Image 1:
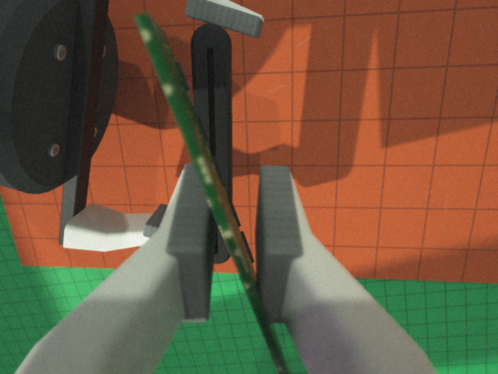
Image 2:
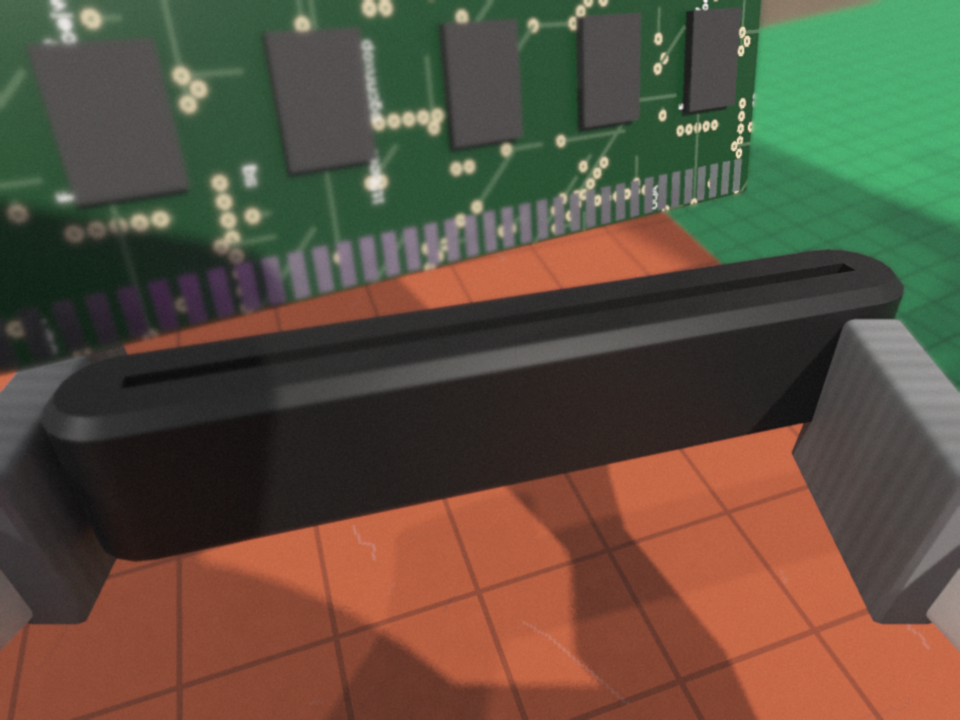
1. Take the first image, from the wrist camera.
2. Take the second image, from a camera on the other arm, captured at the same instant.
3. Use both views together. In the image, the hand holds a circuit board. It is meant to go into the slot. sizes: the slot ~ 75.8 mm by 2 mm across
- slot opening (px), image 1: (213, 162)
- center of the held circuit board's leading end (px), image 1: (208, 153)
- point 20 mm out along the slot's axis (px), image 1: (207, 182)
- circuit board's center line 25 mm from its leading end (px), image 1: (216, 179)
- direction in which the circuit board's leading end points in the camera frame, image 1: [-0.18, -0.37, 0.91]
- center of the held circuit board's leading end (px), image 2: (471, 257)
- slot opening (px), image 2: (527, 318)
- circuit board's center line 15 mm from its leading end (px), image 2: (456, 80)
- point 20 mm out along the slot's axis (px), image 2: (529, 111)
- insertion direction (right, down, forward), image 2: [0.03, 0.84, 0.55]
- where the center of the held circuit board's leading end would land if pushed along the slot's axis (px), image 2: (474, 330)
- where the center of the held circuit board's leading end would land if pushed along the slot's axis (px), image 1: (210, 146)
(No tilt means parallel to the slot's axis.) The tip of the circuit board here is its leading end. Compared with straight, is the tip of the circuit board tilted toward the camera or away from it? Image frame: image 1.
The tip is tilted 3° away from the camera.
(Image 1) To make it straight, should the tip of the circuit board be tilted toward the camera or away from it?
The tip should be tilted 3° toward the camera.
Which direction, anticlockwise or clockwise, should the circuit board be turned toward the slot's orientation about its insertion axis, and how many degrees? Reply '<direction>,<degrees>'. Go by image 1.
clockwise,18
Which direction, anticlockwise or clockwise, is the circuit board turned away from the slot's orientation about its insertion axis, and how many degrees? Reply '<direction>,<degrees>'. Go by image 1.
anticlockwise,18
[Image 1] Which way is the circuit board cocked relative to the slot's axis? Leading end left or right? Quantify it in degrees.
left, 9°
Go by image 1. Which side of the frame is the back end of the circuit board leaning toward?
Right
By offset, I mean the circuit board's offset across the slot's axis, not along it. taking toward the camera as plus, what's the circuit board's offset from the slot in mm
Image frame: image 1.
+5.2 mm
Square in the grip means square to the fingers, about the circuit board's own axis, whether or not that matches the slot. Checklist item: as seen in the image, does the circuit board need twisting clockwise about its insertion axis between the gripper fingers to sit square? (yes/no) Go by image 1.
Yes
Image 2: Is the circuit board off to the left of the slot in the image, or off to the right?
It's off to the left.
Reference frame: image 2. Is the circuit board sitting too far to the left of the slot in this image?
Yes
